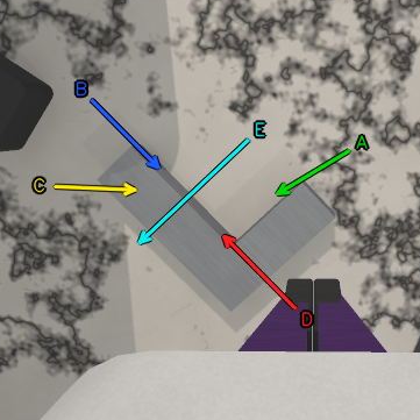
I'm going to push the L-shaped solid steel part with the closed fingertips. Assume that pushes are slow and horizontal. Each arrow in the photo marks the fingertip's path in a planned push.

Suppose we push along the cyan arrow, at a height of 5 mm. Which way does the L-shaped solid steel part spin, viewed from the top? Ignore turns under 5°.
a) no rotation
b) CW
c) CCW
c
